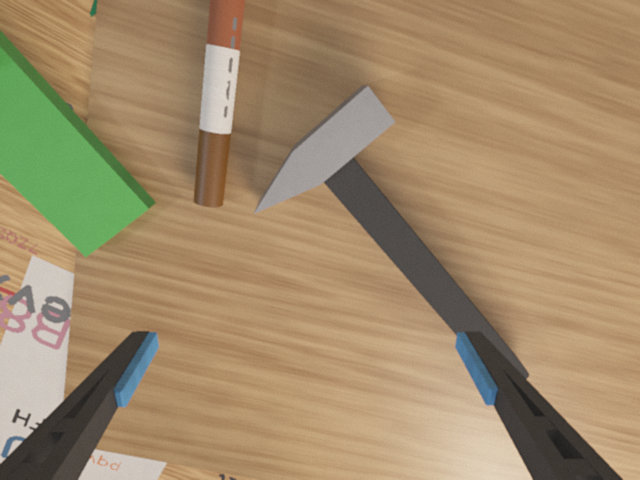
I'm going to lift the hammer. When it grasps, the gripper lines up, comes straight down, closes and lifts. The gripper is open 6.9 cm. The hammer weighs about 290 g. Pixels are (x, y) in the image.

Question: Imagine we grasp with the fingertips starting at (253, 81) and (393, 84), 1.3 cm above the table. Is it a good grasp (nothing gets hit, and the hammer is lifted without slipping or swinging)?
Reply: No.
